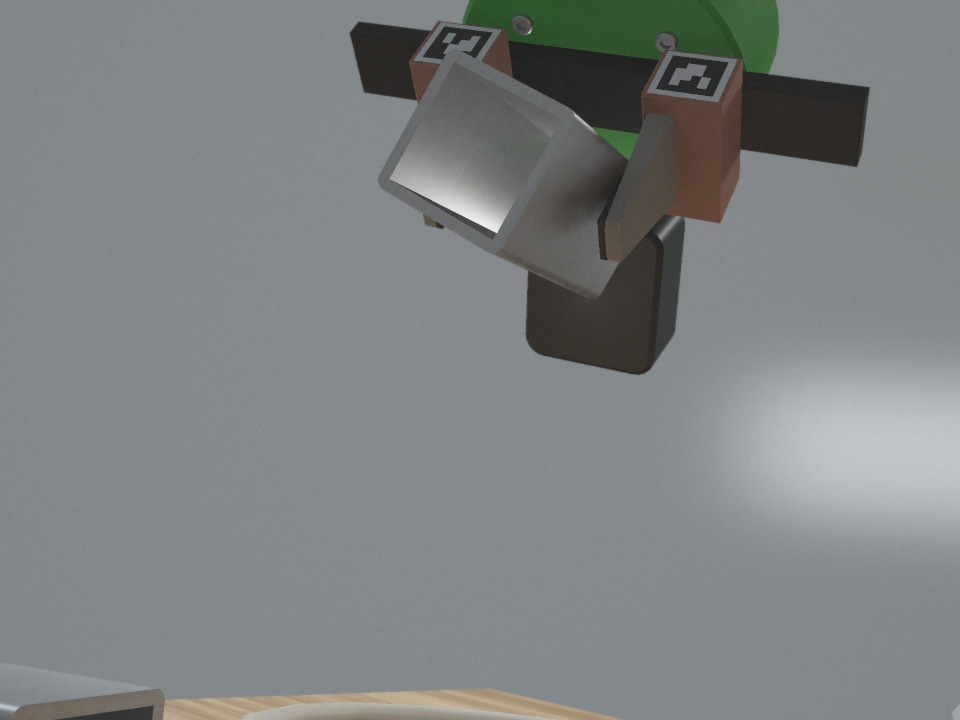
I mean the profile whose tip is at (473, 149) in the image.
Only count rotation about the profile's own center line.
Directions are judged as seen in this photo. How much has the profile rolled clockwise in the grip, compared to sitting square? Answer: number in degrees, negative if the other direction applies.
18

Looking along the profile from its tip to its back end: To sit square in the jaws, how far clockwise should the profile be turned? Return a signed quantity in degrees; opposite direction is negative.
-18

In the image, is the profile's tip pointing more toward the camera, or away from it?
Toward

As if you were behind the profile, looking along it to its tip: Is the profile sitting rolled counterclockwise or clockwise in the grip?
Counterclockwise
